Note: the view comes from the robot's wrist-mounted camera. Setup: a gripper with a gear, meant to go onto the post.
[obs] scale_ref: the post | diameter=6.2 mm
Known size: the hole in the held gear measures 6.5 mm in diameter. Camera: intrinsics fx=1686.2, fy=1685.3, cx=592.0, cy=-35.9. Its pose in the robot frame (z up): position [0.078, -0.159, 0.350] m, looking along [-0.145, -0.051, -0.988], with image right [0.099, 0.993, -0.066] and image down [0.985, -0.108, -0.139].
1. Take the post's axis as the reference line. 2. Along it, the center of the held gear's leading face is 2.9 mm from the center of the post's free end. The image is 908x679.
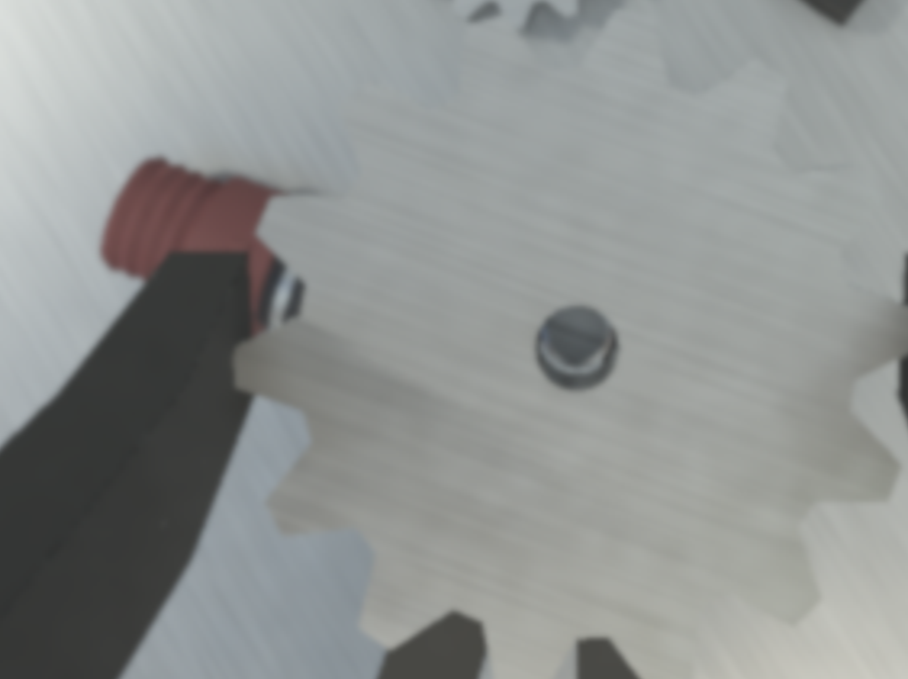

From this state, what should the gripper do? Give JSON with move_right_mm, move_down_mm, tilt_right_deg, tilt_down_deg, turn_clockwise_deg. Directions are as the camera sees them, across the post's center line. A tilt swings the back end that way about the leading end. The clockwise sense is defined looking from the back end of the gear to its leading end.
{"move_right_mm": 0.0, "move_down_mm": 0.1, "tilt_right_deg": 0, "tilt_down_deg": 0, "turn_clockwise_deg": 0}
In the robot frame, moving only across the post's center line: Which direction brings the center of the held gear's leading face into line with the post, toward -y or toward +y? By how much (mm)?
0.0 mm
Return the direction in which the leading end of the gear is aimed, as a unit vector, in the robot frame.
[-0.03, -0.07, -1.00]
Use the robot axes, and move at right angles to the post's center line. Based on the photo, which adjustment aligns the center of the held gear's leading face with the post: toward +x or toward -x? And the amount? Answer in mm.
0.1 mm +x
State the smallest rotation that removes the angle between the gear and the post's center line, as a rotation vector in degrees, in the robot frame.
[0, 0, 0]
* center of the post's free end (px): [577, 331]
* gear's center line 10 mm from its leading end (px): [577, 347]
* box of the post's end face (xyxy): [548, 302, 606, 361]
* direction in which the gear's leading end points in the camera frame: [-0.01, 0.12, 0.99]
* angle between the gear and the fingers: 20.7°
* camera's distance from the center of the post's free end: 14.7 cm
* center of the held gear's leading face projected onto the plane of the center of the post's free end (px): [577, 330]
